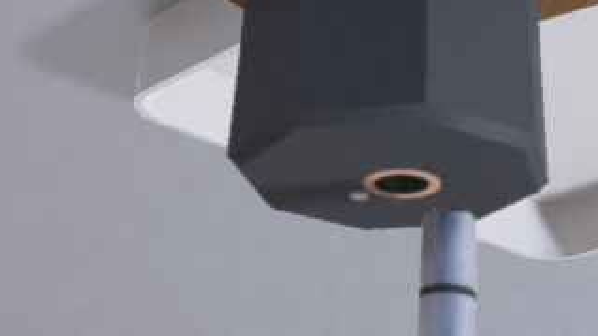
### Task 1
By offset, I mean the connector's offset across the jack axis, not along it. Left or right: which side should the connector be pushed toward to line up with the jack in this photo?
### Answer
left
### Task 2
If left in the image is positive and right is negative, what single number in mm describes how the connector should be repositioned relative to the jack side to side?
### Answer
+5.6 mm
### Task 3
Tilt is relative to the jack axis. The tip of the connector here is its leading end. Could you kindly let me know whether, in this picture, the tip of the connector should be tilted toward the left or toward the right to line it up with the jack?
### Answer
The tip should be tilted toward the left.
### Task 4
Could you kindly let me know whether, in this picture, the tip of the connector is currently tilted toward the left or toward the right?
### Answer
The tip is tilted toward the right.
